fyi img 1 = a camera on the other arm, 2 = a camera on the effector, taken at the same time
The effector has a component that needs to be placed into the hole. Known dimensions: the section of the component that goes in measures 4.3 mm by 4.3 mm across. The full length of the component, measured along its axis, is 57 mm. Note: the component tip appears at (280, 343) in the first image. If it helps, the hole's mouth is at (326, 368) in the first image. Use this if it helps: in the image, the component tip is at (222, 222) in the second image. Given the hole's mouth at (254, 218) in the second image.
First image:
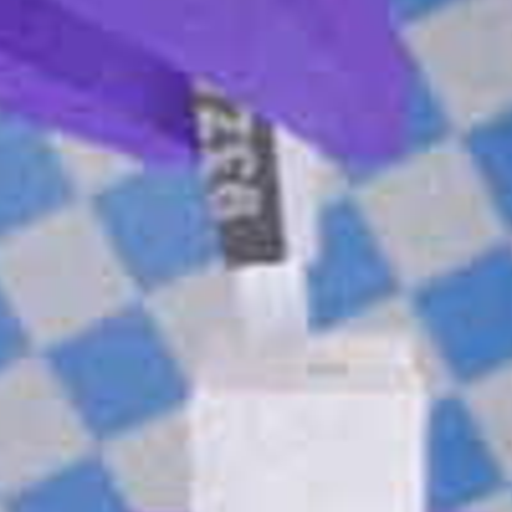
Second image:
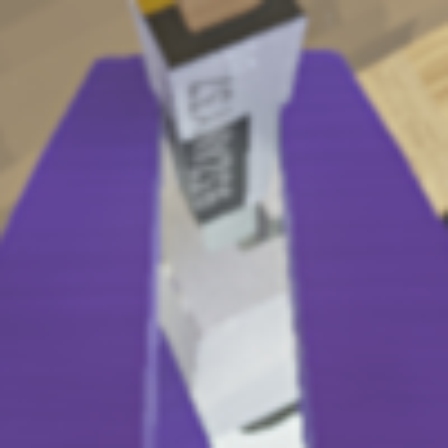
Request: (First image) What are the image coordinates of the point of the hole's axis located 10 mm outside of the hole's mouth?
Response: (326, 227)
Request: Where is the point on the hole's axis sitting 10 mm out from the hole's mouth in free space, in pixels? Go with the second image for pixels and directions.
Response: (264, 157)
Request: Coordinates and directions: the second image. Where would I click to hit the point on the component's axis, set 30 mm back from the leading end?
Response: (217, 29)
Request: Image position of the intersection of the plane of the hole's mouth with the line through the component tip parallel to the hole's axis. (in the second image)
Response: (220, 232)
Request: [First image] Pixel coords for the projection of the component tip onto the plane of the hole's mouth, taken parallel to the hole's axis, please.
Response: (280, 368)
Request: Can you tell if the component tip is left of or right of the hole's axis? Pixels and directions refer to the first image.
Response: Left
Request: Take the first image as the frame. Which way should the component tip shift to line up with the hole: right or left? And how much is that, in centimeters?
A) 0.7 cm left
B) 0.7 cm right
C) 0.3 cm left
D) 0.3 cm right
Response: D
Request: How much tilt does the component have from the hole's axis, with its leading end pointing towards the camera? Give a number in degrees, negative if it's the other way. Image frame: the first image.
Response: 0
